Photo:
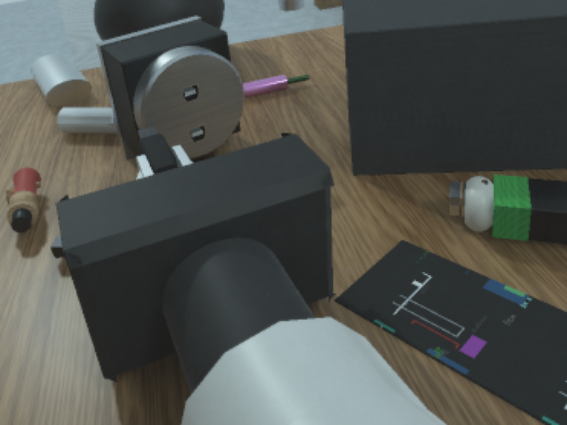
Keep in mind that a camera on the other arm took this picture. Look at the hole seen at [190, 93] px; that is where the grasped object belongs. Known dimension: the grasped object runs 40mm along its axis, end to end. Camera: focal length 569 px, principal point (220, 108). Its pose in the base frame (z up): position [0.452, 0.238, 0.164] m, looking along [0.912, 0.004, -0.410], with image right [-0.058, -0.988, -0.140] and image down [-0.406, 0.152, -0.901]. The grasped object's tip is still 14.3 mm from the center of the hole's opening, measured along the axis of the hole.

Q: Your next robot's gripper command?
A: Tilt the grasped object's rear end 7.2° right and 5.3° up in the image, pivoting on its tip. Move the grasped object 30.1 mm right and 12.2 mm up in the image. Then push it straight in.

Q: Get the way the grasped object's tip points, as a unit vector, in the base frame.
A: [0.96, 0.27, 0.07]

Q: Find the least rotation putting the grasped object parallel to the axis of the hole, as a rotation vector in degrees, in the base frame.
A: [-2, 4, 8]

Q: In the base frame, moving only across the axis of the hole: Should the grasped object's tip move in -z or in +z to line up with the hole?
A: +z

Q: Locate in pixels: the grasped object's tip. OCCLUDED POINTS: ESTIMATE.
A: (146, 134)

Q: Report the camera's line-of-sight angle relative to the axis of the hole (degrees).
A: 29.8°

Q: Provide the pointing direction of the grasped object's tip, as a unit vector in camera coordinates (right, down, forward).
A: [-0.33, -0.41, 0.85]

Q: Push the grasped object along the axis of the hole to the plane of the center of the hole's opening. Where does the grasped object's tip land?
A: (137, 124)

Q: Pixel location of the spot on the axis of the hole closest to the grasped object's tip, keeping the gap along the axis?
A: (202, 101)

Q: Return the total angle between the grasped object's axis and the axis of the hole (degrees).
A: 9.0°
